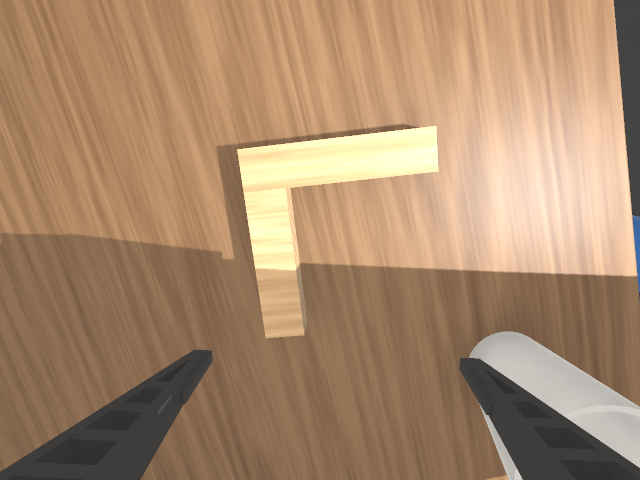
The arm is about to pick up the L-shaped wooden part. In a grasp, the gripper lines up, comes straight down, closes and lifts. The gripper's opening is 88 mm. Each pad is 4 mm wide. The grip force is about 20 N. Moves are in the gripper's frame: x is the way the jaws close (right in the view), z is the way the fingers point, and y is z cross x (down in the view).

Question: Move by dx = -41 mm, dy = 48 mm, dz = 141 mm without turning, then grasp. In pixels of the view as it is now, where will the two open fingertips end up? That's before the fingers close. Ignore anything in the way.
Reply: [224, 317] and [338, 320]

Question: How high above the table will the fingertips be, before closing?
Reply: 14 mm

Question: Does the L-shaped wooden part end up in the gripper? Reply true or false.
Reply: true

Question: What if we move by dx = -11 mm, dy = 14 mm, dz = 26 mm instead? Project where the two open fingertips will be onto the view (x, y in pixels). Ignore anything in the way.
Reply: [209, 352] and [411, 358]

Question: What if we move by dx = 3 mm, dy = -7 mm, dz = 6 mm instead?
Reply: [224, 330] and [463, 337]

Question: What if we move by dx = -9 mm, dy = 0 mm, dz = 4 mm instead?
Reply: [192, 349] and [430, 356]

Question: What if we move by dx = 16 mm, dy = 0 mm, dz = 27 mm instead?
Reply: [270, 325] and [478, 331]

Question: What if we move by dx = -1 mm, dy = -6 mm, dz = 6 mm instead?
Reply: [214, 332] and [452, 339]

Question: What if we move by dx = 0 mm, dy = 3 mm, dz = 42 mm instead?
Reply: [242, 316] and [429, 321]
